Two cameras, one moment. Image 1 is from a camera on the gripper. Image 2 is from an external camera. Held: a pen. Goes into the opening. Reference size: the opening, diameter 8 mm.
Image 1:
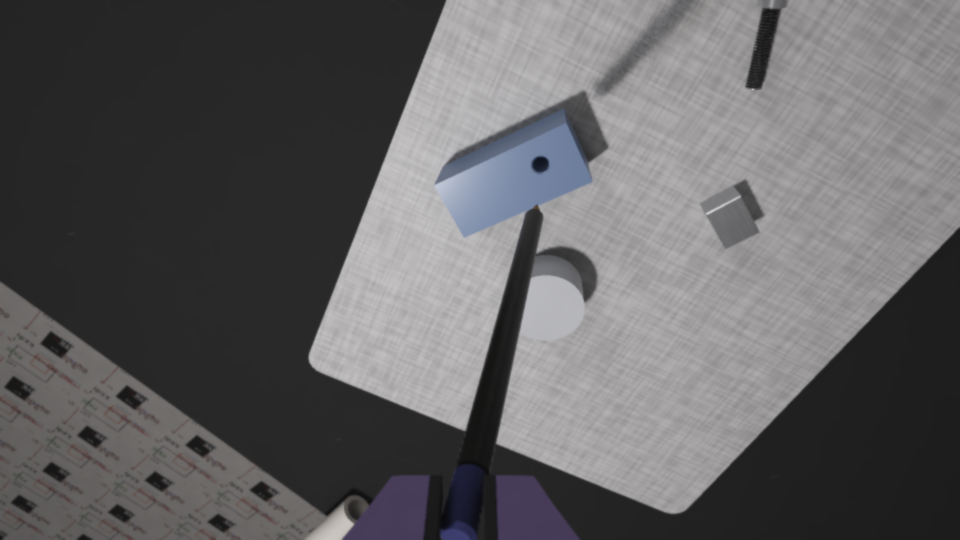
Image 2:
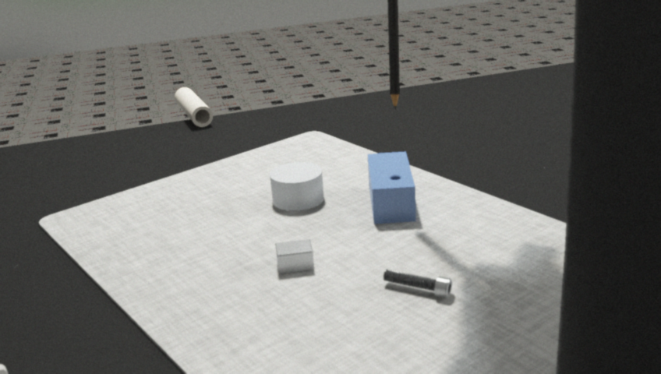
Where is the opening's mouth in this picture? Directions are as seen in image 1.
[540, 164]
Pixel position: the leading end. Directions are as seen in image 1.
[537, 205]
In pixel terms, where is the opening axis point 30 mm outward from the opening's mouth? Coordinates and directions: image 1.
[540, 187]
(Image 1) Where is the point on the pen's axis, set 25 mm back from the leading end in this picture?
[530, 233]
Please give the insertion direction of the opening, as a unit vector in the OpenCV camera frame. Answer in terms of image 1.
[0.09, -0.47, 0.88]
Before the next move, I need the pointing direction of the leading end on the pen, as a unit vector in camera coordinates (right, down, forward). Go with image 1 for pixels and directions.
[0.18, -0.50, 0.85]
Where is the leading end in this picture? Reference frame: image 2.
[395, 109]
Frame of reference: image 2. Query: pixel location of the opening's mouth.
[395, 177]
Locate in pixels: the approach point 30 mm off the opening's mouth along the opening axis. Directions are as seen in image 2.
[394, 140]
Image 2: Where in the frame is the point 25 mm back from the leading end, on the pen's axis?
[394, 75]
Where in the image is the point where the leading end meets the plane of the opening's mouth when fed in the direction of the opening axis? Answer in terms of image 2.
[397, 176]
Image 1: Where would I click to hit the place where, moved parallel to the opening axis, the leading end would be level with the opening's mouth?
[537, 163]
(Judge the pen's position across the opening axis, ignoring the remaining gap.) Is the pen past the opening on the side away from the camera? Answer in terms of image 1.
No
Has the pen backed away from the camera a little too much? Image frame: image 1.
No
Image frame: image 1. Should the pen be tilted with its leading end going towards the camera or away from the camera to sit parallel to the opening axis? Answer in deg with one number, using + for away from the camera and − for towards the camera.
1.6
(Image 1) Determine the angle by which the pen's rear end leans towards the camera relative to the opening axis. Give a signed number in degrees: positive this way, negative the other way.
-1.6
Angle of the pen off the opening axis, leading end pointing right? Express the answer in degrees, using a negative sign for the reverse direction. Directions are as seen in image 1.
5.3
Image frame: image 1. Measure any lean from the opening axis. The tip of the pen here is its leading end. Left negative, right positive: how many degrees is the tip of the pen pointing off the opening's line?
5.3°
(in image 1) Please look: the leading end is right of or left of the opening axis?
left
